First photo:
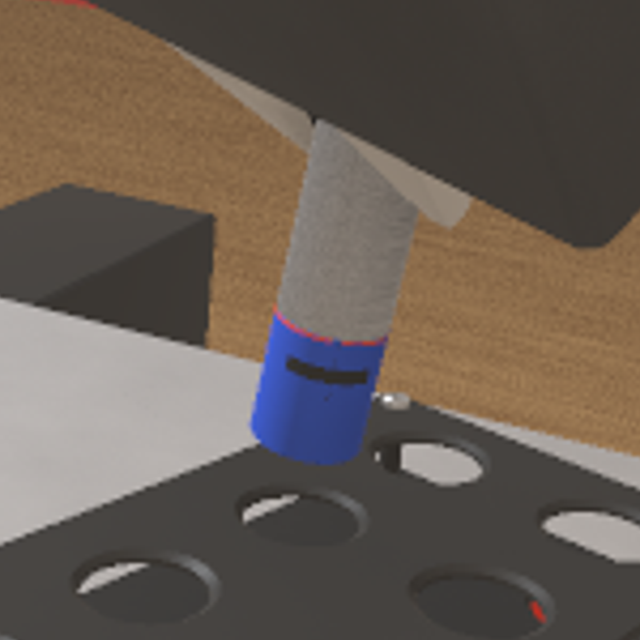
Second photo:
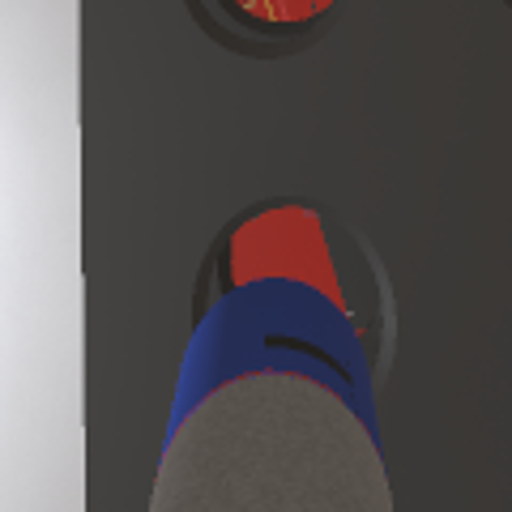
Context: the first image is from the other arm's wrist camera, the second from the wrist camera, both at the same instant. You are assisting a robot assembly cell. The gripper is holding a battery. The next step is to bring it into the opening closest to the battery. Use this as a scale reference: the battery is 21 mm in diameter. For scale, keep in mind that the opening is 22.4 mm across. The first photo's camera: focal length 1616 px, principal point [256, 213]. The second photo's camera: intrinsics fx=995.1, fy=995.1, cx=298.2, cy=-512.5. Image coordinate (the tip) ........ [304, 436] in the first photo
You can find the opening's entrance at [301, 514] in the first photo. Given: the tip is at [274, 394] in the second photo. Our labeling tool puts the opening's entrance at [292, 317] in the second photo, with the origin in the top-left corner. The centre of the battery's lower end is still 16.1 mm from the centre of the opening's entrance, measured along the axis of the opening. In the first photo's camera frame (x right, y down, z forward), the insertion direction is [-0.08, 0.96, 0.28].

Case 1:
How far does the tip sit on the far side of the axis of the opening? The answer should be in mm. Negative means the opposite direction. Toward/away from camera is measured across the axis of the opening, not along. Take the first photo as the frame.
-1

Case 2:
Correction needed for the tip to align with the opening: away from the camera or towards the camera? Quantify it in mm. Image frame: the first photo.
1 mm away

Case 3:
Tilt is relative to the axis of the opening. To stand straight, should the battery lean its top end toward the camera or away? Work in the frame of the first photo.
away

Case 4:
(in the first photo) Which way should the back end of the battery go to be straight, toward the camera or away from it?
Away from the camera, by 3°.

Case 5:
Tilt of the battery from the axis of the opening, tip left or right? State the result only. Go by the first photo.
Left

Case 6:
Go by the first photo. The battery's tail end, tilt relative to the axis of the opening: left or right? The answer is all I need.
Right
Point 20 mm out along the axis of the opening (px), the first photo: [310, 416]
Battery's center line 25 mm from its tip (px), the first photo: [333, 315]
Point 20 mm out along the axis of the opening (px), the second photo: [270, 401]
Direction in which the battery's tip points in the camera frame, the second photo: [-0.01, 0.38, 0.92]
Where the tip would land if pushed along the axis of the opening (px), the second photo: [292, 327]
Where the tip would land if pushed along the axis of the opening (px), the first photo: [297, 515]

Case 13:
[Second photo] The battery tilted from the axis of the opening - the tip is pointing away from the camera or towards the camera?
Away

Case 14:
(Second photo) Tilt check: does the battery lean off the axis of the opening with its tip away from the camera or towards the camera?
Away
